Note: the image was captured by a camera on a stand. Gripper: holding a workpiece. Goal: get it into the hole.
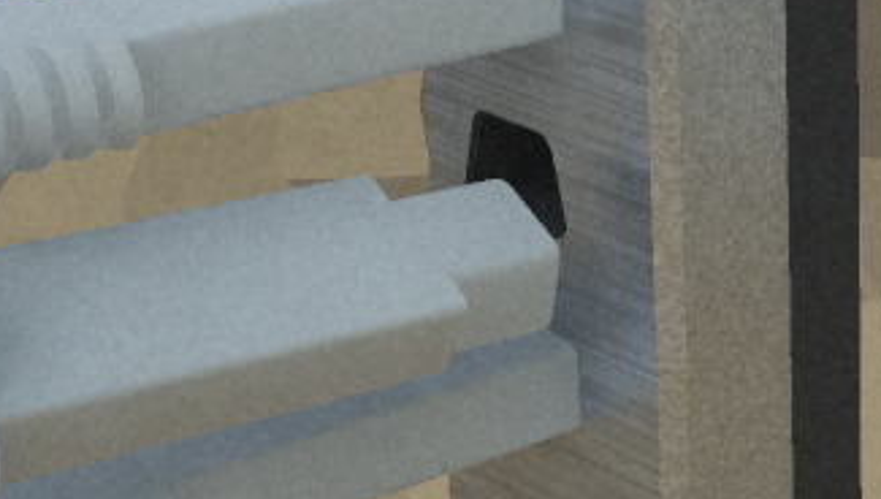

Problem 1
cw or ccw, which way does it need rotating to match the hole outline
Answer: ccw
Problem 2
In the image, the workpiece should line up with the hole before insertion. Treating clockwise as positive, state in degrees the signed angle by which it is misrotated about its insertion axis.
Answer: +27°
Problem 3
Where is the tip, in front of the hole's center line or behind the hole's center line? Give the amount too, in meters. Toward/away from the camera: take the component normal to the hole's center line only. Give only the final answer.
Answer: 0.007 m in front
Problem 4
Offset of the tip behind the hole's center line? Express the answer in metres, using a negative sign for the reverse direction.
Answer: -0.007
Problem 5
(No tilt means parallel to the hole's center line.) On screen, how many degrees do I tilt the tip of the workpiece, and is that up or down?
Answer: 3°, up
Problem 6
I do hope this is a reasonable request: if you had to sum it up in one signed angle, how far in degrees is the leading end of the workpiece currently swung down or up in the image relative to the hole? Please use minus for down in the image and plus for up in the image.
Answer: -3°
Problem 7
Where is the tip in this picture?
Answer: [520, 245]
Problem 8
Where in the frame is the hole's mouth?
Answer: [513, 171]
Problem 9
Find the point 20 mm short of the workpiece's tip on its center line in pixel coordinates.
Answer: [272, 302]
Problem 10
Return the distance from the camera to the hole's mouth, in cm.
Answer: 22.6 cm
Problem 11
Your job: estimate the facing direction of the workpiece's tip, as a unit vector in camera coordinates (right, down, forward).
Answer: [0.69, -0.19, 0.70]
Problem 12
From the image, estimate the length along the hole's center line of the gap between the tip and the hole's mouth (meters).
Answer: 0.006
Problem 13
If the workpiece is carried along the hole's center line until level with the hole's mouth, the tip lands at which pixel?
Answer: [585, 226]
